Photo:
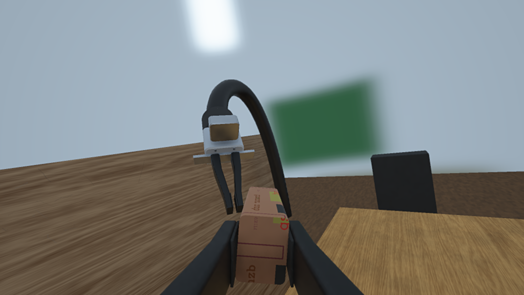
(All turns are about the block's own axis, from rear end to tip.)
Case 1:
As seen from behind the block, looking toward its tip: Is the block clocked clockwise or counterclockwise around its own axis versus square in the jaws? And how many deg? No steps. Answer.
4 degrees clockwise
